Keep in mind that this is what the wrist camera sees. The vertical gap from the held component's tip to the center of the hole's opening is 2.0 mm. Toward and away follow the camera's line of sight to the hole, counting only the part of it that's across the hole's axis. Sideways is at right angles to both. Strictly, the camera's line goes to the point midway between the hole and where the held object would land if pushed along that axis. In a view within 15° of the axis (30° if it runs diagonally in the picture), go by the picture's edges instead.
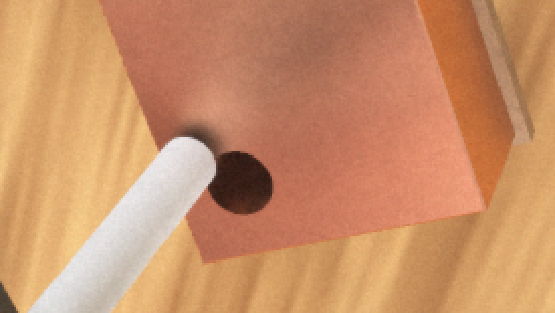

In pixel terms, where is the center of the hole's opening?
x=239, y=183
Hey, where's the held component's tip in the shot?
x=189, y=161
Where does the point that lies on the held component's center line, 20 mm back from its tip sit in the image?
x=125, y=241
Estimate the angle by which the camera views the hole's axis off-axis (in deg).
30
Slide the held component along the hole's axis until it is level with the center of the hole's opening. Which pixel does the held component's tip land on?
x=194, y=156
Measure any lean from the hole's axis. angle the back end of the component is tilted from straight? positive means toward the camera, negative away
-9°
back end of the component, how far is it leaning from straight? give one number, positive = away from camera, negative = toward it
+9°
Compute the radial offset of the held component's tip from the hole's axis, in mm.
7.2
